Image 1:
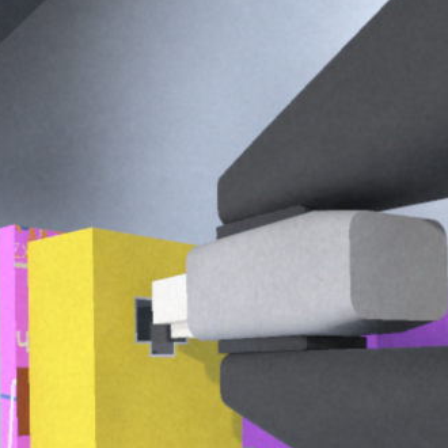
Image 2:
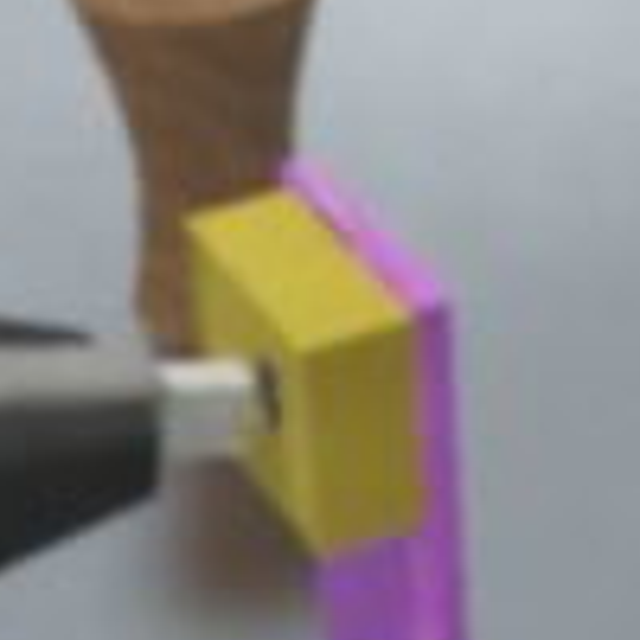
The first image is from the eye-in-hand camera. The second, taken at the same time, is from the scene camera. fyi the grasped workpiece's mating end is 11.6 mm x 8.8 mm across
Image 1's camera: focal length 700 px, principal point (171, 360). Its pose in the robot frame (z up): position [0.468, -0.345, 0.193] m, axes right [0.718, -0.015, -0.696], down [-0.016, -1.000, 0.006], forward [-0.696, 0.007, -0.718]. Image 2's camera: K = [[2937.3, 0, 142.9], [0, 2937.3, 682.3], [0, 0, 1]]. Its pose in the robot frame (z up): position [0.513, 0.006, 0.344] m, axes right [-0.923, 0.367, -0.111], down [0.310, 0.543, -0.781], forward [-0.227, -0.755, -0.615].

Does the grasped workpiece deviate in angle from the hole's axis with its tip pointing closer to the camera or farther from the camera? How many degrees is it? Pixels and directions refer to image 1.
16° farther

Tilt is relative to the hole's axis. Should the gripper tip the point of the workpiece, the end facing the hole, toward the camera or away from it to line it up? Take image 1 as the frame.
Toward the camera

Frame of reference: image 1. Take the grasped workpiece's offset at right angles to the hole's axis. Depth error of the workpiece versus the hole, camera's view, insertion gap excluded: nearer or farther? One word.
nearer

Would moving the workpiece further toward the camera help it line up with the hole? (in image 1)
No

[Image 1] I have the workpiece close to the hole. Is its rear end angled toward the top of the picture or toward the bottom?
Top

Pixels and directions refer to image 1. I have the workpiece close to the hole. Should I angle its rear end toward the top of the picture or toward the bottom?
Bottom
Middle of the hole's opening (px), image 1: (162, 321)
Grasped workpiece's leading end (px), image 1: (183, 304)
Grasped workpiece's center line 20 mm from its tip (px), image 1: (257, 291)
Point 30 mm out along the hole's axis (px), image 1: (313, 309)
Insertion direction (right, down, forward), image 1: [-0.72, 0.02, 0.70]
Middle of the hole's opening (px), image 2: (271, 394)
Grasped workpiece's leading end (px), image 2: (239, 407)
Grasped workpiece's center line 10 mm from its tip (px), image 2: (177, 411)
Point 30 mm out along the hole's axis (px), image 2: (82, 453)
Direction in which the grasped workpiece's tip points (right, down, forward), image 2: [0.92, -0.09, 0.39]
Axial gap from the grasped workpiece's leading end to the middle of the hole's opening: 6.0 mm
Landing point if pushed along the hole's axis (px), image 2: (277, 396)
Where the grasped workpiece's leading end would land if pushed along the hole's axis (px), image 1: (157, 306)

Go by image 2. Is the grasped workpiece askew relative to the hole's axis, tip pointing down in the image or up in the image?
Down

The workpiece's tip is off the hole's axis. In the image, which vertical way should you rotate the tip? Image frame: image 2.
Up
